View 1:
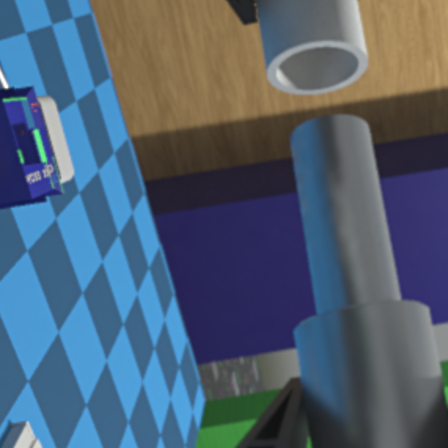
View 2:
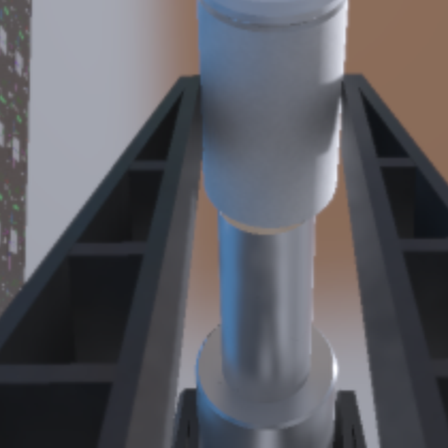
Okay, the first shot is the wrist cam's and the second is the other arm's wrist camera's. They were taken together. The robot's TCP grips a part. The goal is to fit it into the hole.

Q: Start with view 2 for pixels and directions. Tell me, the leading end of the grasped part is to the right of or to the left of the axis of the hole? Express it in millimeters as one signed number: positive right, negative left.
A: -0.5

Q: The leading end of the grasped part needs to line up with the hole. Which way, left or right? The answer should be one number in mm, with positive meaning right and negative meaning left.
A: 0.5

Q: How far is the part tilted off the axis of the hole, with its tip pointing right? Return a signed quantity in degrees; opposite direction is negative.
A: 0

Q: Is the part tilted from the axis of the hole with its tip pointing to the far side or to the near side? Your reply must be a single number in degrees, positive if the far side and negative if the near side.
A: 4

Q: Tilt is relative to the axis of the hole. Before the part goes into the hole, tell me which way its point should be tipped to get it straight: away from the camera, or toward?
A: Toward

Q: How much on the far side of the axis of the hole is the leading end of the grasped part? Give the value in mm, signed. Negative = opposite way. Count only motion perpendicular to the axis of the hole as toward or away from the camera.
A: 5.9

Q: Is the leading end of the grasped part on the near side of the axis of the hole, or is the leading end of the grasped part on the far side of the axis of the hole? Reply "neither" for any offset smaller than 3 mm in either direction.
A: Far side
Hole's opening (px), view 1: [317, 69]
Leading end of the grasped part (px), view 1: [329, 135]
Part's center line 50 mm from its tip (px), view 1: [374, 397]
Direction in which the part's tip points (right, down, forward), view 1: [-0.17, -0.95, 0.26]
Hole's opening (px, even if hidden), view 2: [270, 177]
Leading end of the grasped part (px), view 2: [266, 198]
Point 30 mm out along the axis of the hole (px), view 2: [268, 316]
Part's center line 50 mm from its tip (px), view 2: [265, 418]
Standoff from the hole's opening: 10.4 mm
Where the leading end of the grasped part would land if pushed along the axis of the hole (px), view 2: [267, 147]
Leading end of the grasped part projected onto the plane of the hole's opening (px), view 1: [321, 84]
